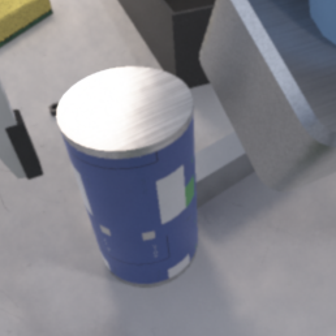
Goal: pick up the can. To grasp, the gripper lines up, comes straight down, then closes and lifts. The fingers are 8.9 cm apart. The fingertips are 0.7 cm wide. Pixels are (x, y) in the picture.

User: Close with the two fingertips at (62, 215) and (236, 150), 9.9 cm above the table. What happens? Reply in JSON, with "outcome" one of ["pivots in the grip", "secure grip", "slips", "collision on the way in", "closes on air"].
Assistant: {"outcome": "slips"}
